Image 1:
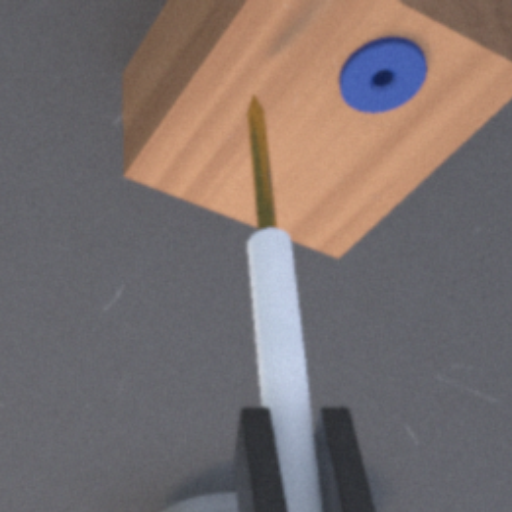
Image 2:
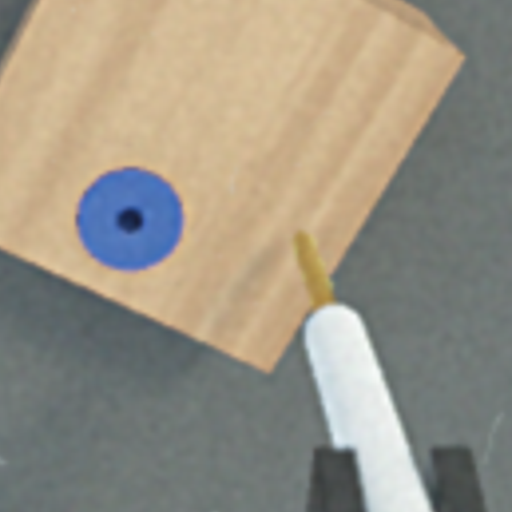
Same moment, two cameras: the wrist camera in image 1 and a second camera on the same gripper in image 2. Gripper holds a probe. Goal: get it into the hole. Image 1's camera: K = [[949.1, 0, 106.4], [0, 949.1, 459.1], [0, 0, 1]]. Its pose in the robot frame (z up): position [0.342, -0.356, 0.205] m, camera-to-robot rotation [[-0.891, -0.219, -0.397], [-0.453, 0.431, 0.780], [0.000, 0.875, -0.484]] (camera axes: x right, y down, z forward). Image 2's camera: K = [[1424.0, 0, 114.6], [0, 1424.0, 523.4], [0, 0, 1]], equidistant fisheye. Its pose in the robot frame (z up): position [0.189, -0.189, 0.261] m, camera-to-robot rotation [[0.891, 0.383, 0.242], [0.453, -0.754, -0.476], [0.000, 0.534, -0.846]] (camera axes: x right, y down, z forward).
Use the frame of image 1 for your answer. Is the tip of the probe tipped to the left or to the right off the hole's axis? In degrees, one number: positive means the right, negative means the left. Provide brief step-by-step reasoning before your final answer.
Tip at [253, 95]
50 mm back along its center line: [273, 283]
If it were straight, that would be at [274, 283]
The difference has a component of 1.0 px to the left
At about 5.56 px/mm, that's 1.0 / 5.56 = 0.2 mm
Its tail end leans asin(0.2 / 50) = 0° that way
Answer: 0
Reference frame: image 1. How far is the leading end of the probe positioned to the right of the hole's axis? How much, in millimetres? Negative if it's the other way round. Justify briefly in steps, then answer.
Tip at [253, 95], hole at [383, 80]
Gap along the axis ≈ 4.0 mm
Pushed straight in, it lands at [252, 82]
Its miss has a component of 130.1 px to the left
Scale that way ≈ 4.96 px/mm
Offset = 130.1 / 4.96 = 26.2 mm
Answer: -26.2
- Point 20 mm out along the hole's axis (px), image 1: [397, 148]
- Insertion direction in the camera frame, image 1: [0.00, -0.88, 0.48]
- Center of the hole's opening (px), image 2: [130, 222]
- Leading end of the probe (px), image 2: [298, 230]
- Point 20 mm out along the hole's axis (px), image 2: [131, 267]
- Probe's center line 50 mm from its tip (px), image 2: [343, 363]
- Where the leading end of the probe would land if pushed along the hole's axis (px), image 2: [296, 222]
